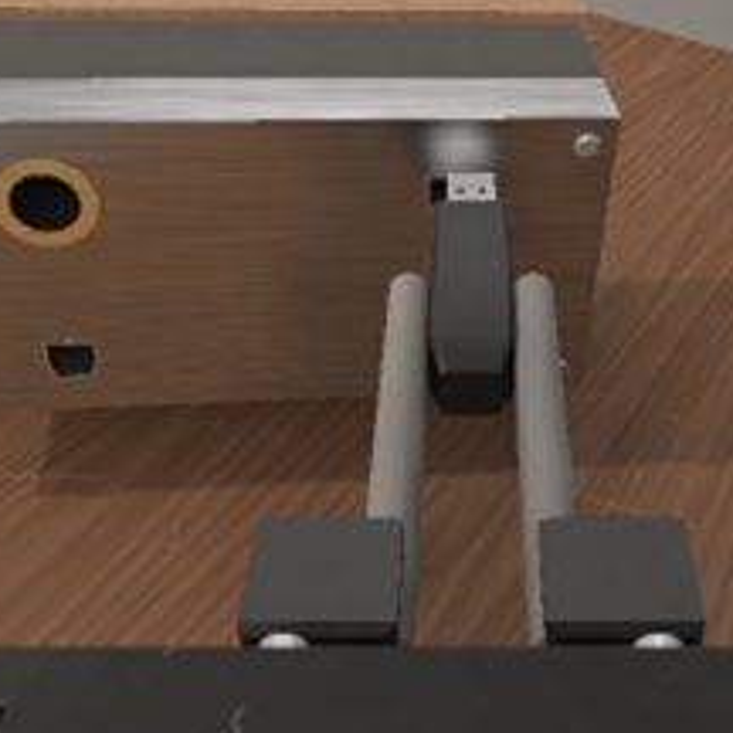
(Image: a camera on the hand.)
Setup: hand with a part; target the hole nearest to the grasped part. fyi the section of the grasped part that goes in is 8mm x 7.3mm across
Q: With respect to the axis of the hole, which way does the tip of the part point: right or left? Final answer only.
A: right

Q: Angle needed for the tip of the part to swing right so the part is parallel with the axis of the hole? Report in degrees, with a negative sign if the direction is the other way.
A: -7.0

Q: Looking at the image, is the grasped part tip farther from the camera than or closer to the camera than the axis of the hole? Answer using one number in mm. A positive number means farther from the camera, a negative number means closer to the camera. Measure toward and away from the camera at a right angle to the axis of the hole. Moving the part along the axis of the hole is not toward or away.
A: -1.7

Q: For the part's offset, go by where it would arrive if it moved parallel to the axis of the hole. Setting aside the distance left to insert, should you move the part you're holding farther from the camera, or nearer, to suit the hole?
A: Farther

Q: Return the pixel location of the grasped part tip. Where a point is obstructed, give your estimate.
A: x=471, y=190

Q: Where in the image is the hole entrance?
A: x=452, y=196

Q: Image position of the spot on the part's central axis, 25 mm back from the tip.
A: x=471, y=277

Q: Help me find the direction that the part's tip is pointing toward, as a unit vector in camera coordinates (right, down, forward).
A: [0.00, -0.52, 0.86]

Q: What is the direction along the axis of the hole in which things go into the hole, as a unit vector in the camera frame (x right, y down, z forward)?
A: [-0.12, -0.51, 0.85]

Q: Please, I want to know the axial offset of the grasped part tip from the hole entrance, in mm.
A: 1.9

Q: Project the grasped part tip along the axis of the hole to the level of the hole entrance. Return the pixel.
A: x=469, y=184

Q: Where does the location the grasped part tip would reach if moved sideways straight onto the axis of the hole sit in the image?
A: x=453, y=202
